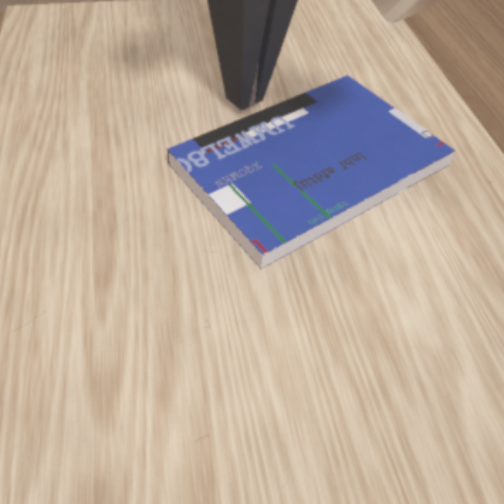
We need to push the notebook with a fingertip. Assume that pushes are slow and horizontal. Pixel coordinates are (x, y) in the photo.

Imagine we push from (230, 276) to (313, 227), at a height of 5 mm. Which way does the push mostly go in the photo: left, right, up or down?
right

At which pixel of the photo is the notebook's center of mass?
(310, 157)

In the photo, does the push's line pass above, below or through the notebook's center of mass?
Below it

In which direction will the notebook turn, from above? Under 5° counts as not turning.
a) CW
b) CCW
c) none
b
